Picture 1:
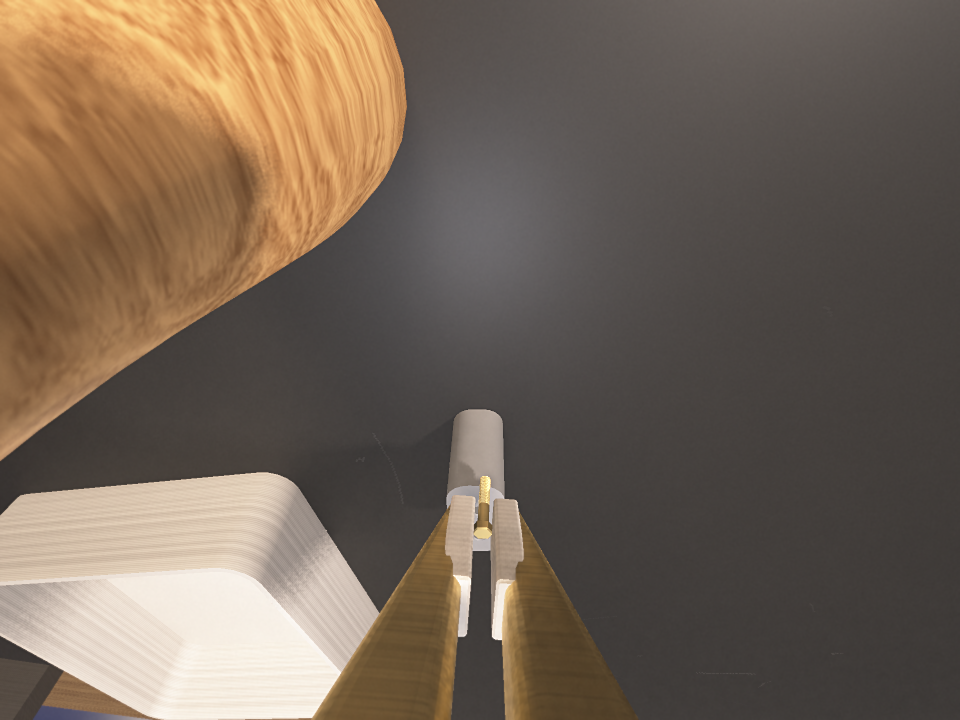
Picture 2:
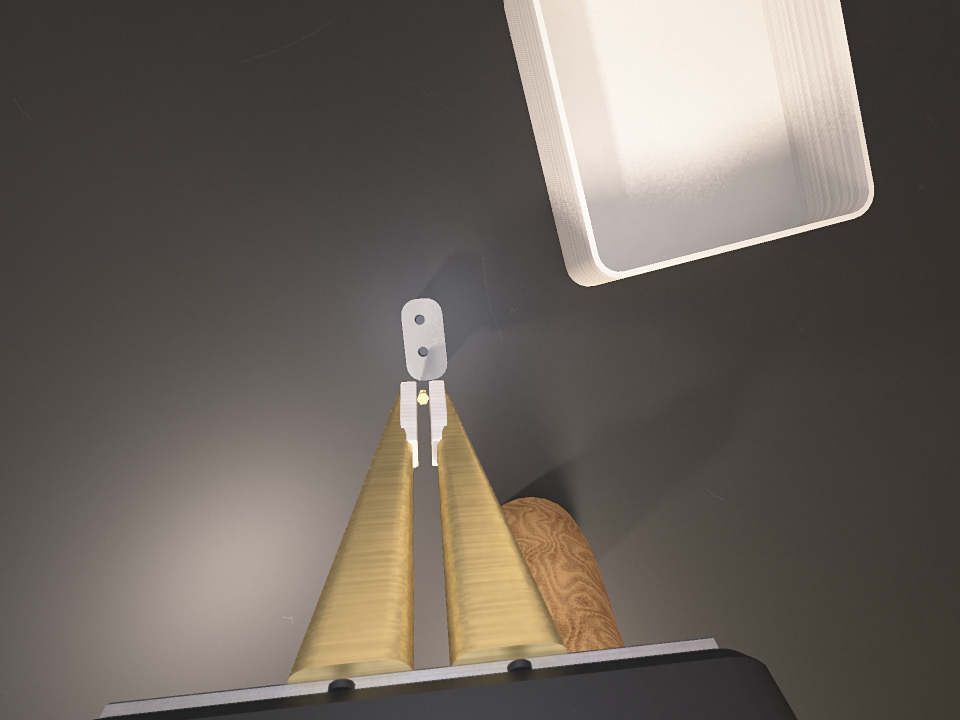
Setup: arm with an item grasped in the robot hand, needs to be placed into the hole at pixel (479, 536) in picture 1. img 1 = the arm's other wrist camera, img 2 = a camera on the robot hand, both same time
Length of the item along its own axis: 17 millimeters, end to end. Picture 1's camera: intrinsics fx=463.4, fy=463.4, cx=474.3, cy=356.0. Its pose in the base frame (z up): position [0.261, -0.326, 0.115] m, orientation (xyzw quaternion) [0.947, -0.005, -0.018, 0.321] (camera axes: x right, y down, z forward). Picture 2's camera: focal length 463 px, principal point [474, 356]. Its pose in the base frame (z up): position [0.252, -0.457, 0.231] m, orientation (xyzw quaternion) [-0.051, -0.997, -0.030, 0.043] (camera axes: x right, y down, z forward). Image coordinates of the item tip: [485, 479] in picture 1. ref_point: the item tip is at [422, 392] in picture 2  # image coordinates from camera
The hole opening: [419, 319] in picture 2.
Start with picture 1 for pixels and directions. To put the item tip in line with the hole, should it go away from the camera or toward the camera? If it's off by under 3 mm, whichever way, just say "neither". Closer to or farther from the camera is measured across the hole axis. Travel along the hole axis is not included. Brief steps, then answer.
Tip at [485, 479], hole at [479, 536]
Gap along the axis ≈ 1.5 mm
Pushed straight in, it lands at [485, 474]
Its miss has a component of 61.6 px toward the camera
Scale that way ≈ 1.97 px/mm
Offset = 61.6 / 1.97 = 31.3 mm
Answer: away
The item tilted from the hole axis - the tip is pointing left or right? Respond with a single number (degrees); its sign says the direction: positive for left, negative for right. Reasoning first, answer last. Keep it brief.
Tip at [485, 479]
10 mm back along its center line: [483, 510]
If it were straight, that would be at [484, 510]
The difference has a component of 1.0 px left
At about 3.82 px/mm, that's 1.0 / 3.82 = 0.3 mm
Its tail end leans asin(0.3 / 10) = 2° that way, so its tip points right
Answer: -2
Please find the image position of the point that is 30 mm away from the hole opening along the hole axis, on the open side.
[477, 637]
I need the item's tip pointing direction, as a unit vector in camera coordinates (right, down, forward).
[0.06, -0.60, 0.79]
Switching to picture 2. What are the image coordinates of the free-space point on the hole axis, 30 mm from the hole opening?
[417, 317]
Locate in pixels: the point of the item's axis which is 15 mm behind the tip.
[422, 398]
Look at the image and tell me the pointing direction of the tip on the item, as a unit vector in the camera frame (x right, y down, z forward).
[-0.12, -0.06, 0.99]
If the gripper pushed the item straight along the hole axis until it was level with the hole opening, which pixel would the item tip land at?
[422, 392]
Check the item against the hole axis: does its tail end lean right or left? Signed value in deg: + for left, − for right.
-2
